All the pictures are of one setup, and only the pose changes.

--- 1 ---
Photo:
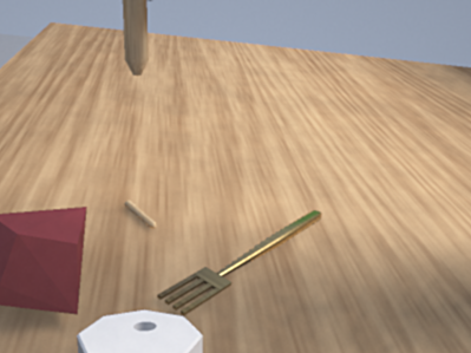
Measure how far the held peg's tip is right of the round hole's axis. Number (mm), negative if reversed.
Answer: 0.0
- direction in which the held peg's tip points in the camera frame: [0.00, 0.94, 0.34]

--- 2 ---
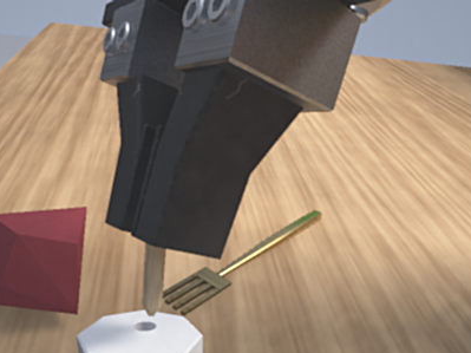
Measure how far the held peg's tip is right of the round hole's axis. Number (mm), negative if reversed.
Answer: +1.5
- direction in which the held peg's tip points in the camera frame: [-0.09, 0.95, 0.29]

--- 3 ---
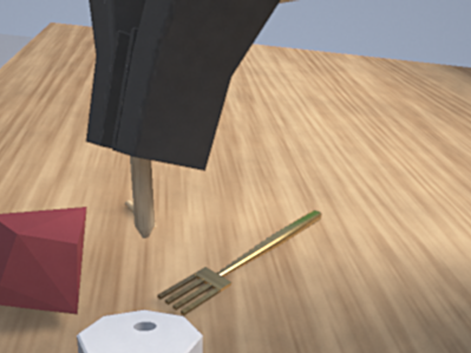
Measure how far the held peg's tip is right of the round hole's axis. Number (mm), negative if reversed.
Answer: +0.8
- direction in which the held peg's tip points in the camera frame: [0.04, 0.96, 0.28]

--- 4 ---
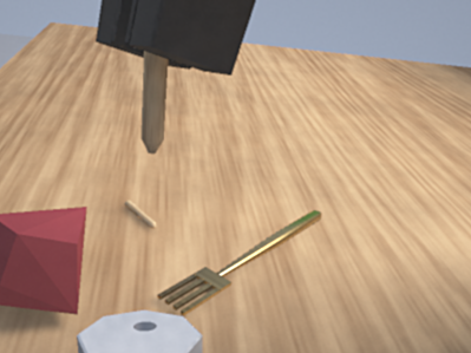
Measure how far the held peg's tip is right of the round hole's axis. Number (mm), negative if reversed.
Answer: +2.6
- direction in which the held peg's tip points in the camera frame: [-0.08, 0.89, 0.45]

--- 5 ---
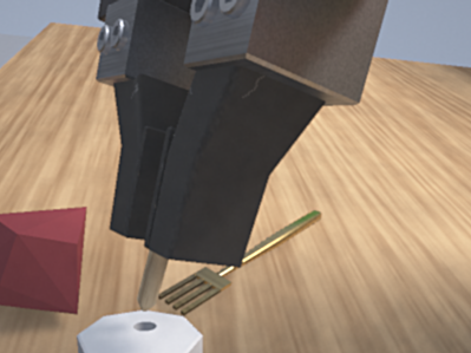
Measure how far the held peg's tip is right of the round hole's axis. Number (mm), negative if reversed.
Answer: -0.1
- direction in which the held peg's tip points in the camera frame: [-0.26, 0.82, 0.52]

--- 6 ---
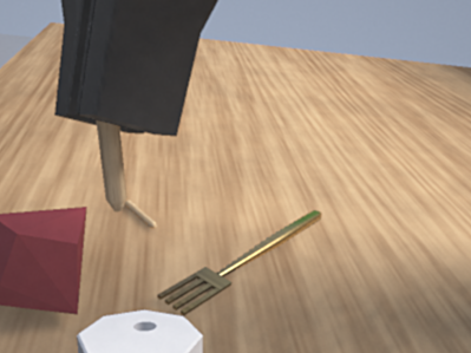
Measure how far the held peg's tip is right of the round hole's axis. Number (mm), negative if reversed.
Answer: -5.2
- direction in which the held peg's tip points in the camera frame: [0.06, 0.92, 0.38]

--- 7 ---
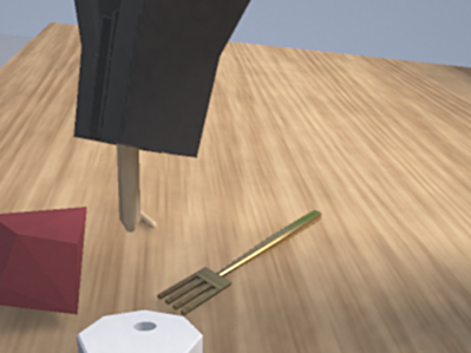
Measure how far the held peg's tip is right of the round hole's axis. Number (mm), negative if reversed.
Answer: -2.6
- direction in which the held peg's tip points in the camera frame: [-0.01, 0.94, 0.34]

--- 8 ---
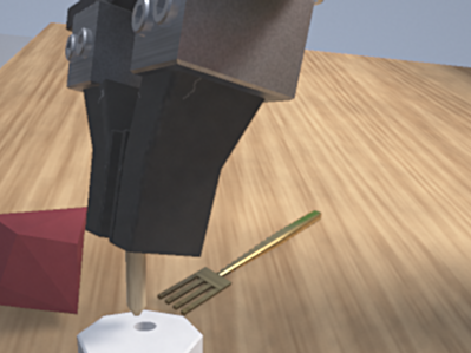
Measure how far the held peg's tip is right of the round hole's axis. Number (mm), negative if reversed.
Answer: -1.9
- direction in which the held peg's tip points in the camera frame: [-0.02, 0.93, 0.37]
